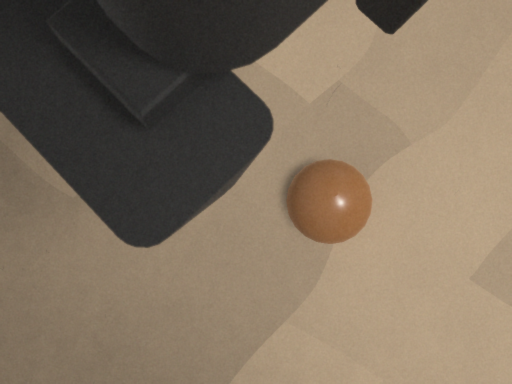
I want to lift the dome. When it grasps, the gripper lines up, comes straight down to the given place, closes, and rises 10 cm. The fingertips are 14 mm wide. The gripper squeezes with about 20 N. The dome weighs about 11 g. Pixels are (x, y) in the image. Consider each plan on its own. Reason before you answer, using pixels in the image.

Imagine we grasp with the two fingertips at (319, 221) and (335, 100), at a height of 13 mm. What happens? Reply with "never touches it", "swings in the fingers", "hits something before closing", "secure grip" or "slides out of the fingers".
Way in: a finger hits the dome at (330, 223).
Answer: hits something before closing

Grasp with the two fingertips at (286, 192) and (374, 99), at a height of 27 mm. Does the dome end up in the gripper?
Way in: clear.
Between the pads: nothing. They close 8 mm short of it.
Answer: No.
